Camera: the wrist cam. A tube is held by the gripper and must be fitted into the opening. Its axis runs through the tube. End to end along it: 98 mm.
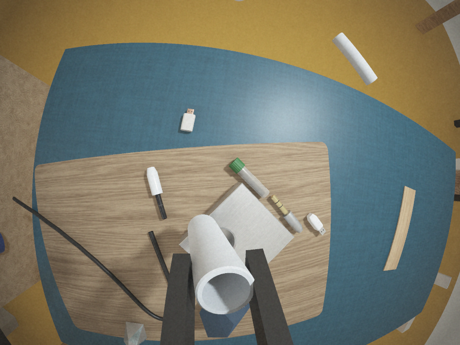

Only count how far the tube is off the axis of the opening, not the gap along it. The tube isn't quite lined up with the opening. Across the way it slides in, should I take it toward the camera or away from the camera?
away
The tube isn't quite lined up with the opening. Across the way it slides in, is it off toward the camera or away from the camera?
toward
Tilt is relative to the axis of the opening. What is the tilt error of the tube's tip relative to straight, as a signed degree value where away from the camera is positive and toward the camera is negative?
-2°
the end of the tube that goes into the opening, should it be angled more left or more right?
right
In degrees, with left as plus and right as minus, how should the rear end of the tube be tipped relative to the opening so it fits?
+6°
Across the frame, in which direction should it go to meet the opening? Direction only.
right
